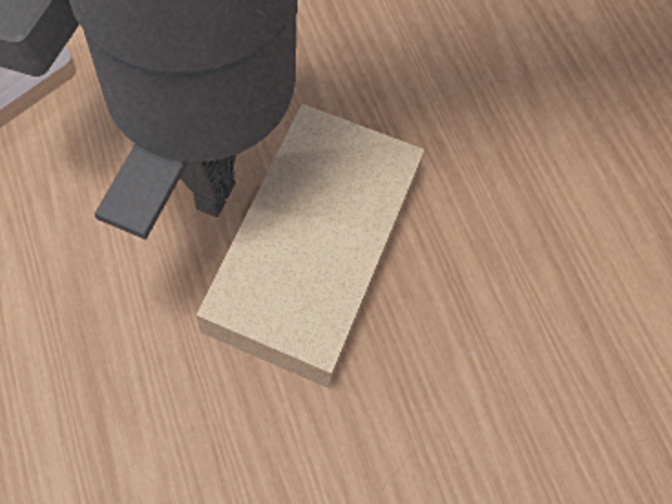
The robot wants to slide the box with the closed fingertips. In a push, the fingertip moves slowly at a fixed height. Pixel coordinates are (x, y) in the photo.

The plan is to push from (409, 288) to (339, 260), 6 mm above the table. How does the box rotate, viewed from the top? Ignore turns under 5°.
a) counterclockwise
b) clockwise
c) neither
c
